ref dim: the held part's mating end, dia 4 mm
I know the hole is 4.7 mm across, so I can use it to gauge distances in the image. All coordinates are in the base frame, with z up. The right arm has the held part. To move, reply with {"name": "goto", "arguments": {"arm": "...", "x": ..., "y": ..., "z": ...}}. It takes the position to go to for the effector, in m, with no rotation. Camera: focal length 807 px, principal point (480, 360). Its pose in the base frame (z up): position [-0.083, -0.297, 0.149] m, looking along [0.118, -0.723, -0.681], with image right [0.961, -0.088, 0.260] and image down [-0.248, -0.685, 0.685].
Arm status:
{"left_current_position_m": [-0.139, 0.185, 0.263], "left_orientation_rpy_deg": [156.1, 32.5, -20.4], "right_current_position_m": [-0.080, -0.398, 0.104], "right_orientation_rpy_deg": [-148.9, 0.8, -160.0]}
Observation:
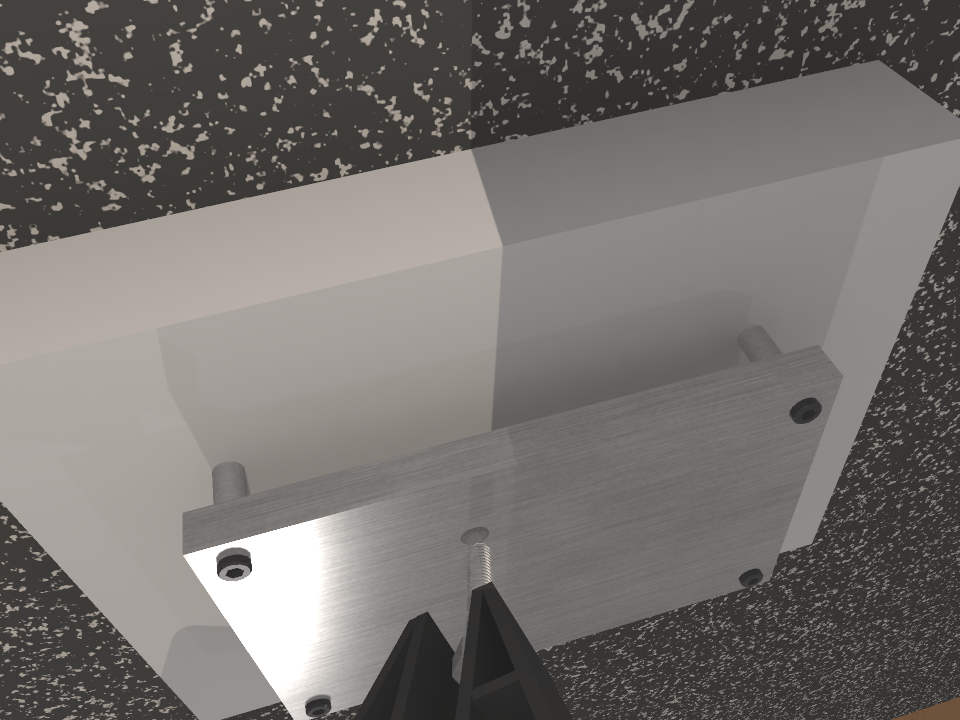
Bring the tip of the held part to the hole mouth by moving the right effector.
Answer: {"name": "goto", "arguments": {"arm": "right", "x": -0.080, "y": -0.398, "z": 0.101}}
